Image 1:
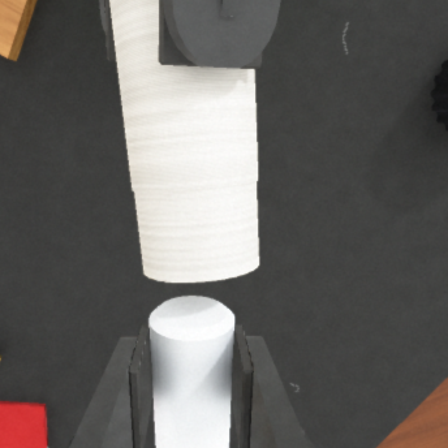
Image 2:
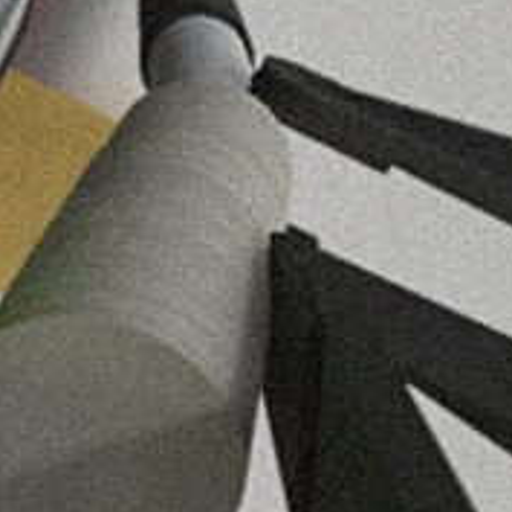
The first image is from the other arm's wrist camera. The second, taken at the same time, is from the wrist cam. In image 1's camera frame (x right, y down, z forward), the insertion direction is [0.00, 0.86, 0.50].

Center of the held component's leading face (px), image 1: [201, 267]
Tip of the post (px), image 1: [191, 311]
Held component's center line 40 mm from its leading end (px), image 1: [187, 91]
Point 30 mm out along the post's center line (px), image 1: [191, 190]
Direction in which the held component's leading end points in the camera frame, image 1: [0.08, 0.94, 0.34]
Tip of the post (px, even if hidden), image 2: [218, 171]
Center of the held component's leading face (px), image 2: [199, 168]
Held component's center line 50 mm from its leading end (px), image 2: [139, 325]
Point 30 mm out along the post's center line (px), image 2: [234, 250]
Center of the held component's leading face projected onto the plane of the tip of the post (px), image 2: [196, 147]
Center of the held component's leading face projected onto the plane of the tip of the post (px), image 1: [201, 301]

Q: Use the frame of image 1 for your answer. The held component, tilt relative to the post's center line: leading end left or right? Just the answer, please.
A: Right

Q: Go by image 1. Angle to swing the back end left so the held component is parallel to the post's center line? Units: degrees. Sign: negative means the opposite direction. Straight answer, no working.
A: -5

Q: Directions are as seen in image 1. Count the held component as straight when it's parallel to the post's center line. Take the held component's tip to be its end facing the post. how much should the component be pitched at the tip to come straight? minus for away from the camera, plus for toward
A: -10°

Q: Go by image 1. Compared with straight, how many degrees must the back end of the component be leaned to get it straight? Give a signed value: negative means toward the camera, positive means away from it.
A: -10°

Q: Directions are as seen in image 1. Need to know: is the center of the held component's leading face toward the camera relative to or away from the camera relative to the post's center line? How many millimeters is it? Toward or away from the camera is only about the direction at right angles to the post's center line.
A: Away, 5 mm

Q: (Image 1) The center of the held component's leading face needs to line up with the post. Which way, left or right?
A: Left

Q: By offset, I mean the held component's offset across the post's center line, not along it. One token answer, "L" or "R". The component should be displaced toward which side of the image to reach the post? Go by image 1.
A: L
